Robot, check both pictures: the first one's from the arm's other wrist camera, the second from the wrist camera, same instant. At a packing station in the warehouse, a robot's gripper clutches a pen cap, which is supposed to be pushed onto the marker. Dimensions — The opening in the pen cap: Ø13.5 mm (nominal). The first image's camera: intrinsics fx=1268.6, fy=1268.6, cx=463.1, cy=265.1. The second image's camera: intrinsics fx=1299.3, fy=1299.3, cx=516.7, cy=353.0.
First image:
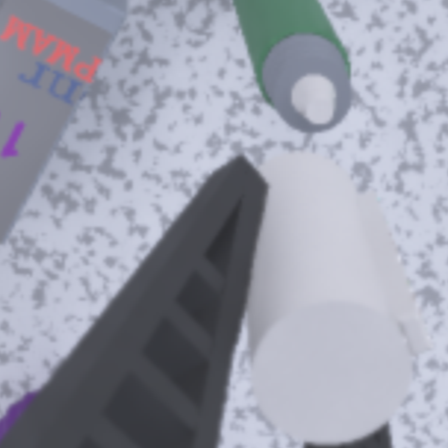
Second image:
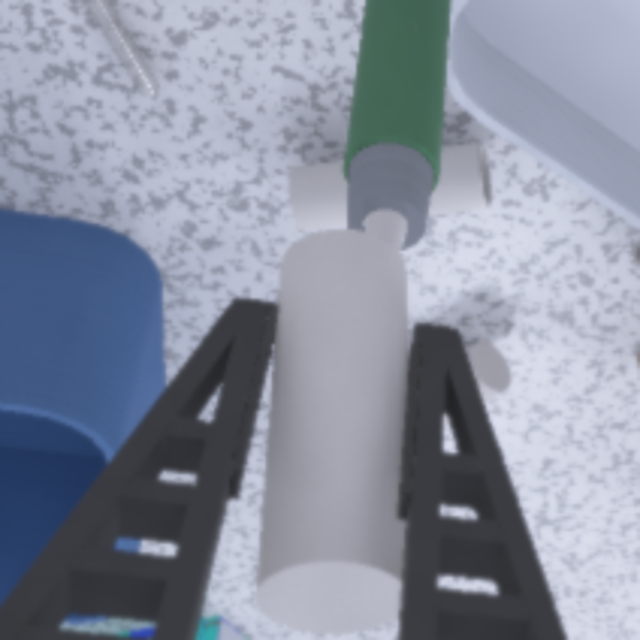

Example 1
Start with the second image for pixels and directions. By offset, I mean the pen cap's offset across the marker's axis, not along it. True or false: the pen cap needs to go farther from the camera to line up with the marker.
True

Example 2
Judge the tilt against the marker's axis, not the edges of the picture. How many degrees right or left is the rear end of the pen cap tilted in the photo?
4° right.

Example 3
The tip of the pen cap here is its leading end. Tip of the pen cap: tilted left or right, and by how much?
Left by 4°

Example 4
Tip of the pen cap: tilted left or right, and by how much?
Left by 4°

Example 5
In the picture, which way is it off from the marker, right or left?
left

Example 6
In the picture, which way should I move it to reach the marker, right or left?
right

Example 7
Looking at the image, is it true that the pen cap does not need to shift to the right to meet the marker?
No
